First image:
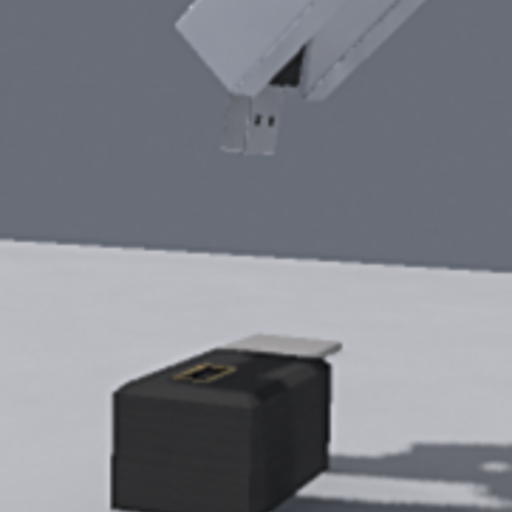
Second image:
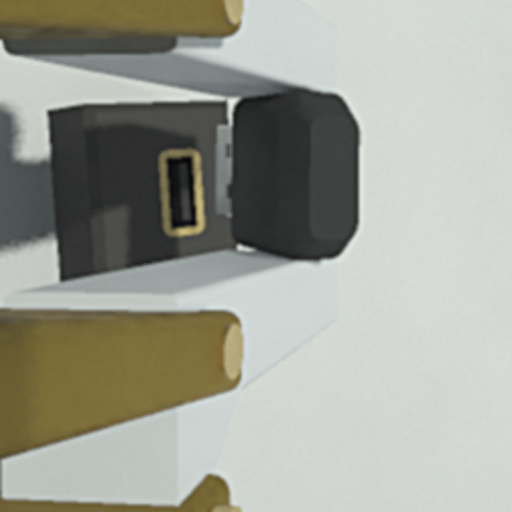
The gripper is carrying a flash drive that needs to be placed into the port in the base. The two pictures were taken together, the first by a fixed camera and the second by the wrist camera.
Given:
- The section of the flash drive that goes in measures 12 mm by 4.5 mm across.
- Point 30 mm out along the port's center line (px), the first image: (210, 204)
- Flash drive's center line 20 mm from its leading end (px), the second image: (282, 173)
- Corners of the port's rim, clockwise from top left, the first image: (178, 377), (206, 366), (231, 368), (204, 380)
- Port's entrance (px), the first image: (205, 373)
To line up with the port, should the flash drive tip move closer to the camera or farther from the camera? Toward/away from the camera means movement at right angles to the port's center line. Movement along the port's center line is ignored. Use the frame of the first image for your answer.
Farther
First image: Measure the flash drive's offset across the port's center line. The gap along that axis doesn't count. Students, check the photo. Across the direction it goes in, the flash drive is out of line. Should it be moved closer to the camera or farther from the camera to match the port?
Farther
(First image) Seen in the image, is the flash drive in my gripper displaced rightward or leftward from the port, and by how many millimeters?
Rightward, 6.1 mm
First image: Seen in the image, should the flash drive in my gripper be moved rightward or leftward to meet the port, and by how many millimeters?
Leftward, 6.1 mm
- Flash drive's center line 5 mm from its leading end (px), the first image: (252, 122)
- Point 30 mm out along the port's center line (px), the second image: (260, 194)
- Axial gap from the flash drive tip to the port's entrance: 39.6 mm
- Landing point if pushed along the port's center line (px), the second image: (131, 171)
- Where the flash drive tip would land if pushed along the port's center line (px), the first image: (240, 381)
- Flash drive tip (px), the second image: (232, 169)
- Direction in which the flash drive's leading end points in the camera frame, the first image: [-0.16, 0.98, 0.11]
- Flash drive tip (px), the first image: (247, 151)
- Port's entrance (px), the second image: (181, 192)
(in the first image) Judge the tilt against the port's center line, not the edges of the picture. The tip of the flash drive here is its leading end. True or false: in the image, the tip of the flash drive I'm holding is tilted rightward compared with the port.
False
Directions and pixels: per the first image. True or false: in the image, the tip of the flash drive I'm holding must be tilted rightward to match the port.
True
